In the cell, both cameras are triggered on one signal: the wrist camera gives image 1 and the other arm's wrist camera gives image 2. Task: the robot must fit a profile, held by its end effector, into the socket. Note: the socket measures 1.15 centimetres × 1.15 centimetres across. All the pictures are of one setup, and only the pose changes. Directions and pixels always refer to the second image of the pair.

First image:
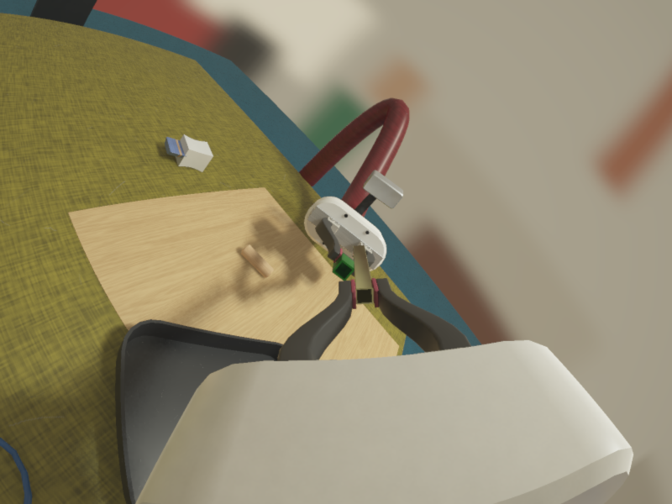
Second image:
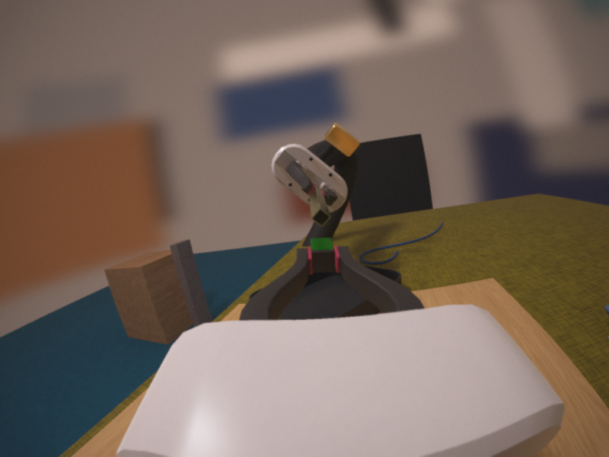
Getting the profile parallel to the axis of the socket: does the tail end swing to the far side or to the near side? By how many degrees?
0.0 degrees
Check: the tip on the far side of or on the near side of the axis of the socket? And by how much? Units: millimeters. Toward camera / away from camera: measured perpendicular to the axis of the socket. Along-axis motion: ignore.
near side, 22.1 mm
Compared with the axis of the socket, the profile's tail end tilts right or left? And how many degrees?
0.0 degrees
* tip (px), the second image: (321, 217)
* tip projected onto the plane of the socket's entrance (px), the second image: (321, 217)

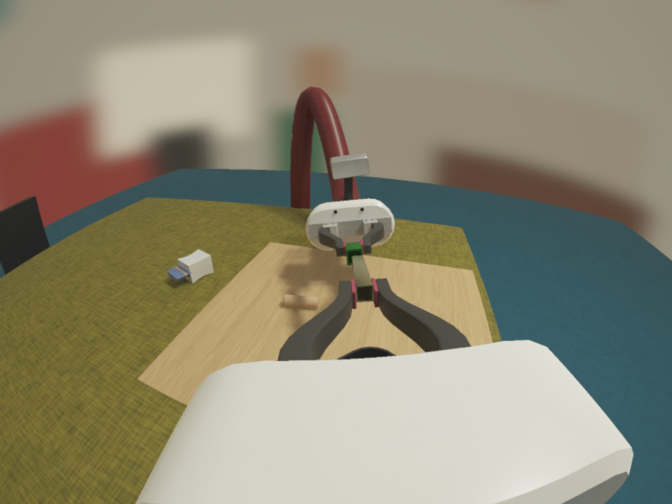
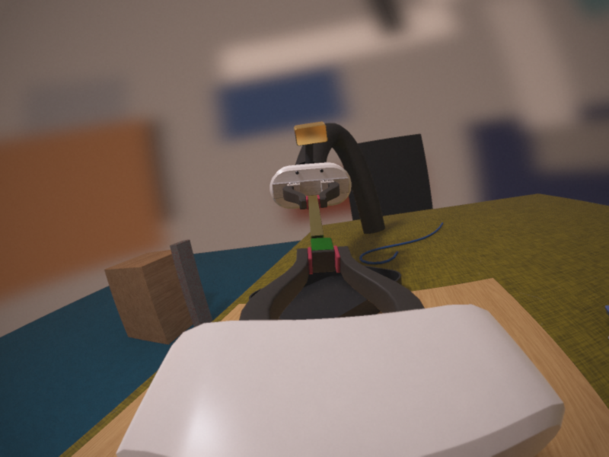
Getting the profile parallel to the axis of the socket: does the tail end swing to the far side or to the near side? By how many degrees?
far side, 7.4 degrees
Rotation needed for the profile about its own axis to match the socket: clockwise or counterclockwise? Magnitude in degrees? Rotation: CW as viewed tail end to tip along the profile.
counterclockwise, 1.8 degrees
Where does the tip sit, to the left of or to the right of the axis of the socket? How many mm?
left, 2.0 mm
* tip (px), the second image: (317, 241)
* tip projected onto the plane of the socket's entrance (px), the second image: (318, 247)

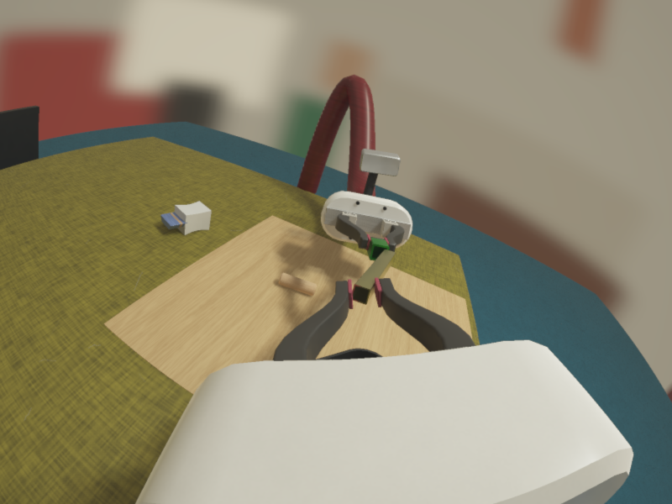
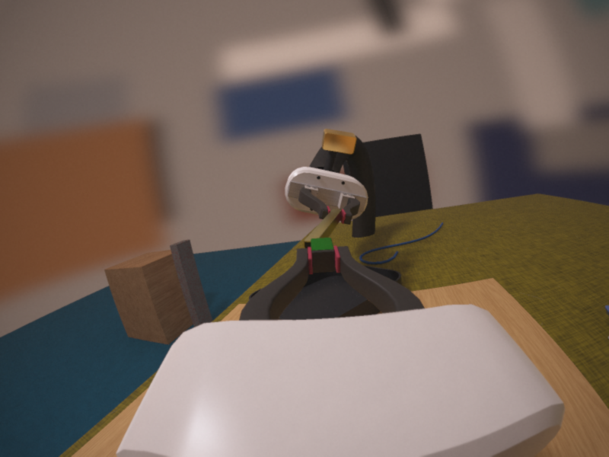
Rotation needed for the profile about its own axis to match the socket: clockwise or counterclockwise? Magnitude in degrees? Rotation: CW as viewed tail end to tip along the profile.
counterclockwise, 1.2 degrees
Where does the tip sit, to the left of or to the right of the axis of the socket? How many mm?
left, 8.0 mm
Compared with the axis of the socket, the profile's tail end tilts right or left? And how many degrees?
right, 19.3 degrees
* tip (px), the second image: (310, 247)
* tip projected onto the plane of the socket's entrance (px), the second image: (310, 248)

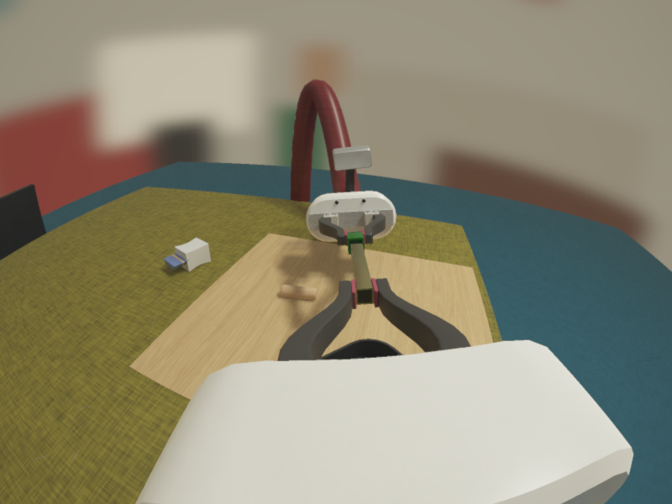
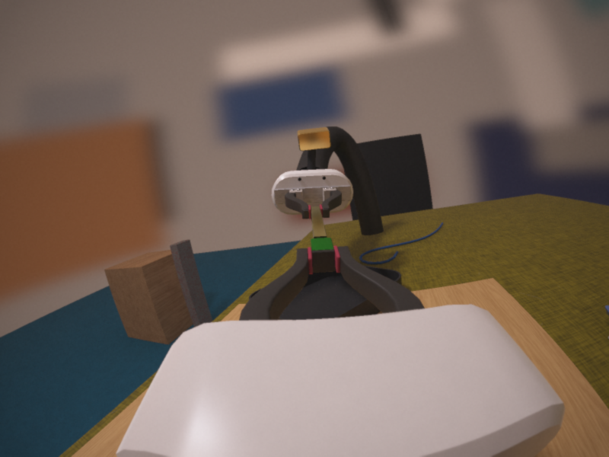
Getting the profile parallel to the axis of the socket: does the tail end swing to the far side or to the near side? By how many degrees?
0.0 degrees
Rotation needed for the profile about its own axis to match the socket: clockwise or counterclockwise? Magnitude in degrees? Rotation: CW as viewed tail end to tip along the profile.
0.0 degrees
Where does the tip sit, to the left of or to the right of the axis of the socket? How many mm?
0.0 mm
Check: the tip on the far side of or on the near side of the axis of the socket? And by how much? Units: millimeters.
0.0 mm
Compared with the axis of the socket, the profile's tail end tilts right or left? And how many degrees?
0.0 degrees
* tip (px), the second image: (320, 242)
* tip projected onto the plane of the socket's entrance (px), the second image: (321, 247)

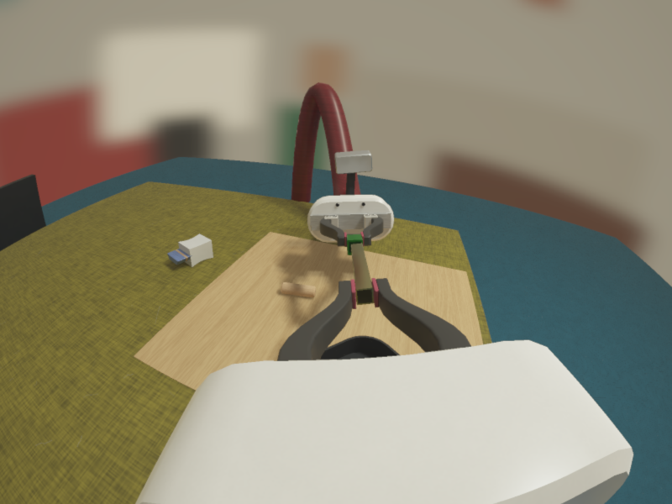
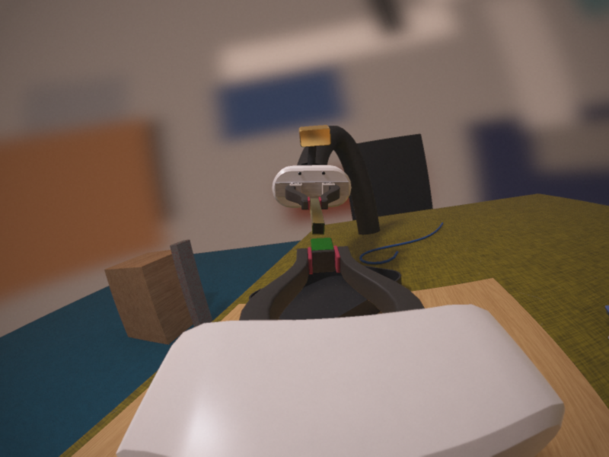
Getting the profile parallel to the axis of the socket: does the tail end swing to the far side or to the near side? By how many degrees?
0.0 degrees
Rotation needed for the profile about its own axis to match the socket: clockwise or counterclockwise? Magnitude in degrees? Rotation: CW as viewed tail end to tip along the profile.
clockwise, 4.5 degrees
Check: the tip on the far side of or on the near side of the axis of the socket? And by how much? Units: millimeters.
near side, 5.7 mm
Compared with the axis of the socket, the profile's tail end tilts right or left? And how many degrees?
right, 0.2 degrees
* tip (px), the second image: (318, 229)
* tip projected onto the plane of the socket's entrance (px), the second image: (320, 240)
